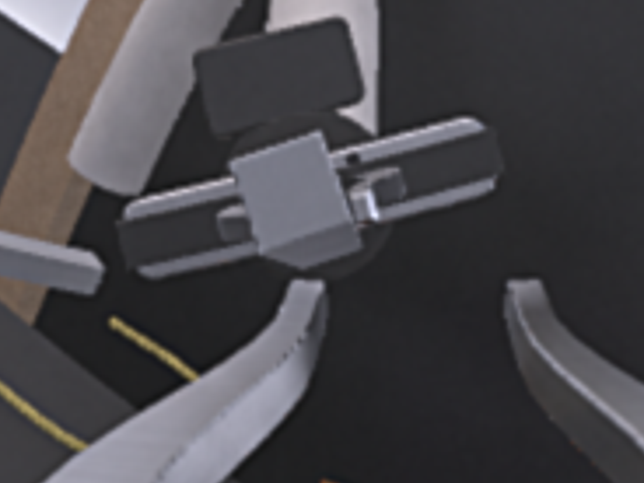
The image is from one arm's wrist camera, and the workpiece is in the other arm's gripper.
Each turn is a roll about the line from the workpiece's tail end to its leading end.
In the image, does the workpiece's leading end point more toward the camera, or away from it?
toward
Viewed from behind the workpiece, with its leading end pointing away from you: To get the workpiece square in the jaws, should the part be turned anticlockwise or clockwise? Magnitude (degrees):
4° anticlockwise
